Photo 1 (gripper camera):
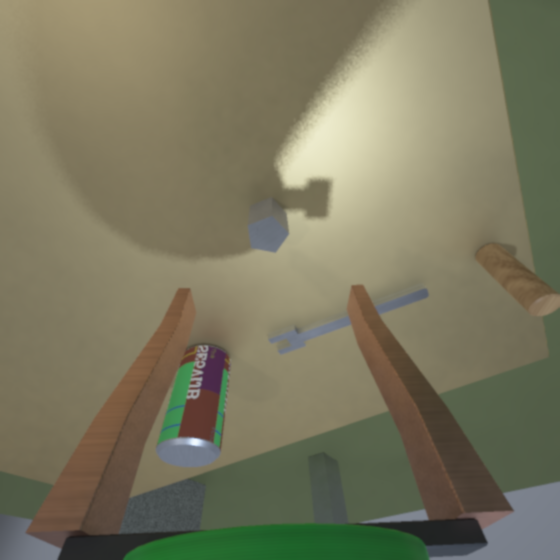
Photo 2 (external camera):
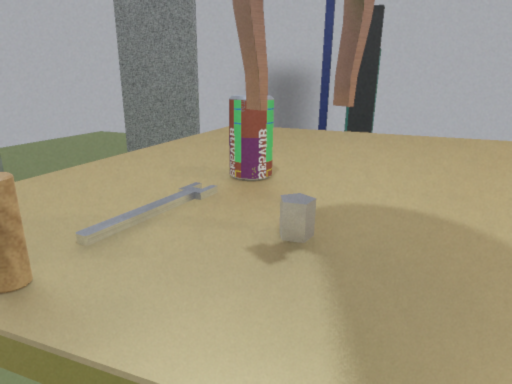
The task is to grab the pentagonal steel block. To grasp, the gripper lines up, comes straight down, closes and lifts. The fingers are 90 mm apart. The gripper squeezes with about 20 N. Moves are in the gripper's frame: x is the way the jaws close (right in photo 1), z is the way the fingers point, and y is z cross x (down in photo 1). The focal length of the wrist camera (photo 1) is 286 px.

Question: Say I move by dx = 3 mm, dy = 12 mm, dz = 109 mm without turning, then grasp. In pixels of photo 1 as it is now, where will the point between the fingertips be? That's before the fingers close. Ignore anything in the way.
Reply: (273, 227)

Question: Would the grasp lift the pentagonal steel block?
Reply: Yes.

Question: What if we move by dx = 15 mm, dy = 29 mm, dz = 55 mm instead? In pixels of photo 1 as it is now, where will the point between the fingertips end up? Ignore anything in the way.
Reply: (290, 279)

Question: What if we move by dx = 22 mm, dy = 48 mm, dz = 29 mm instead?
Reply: (300, 320)
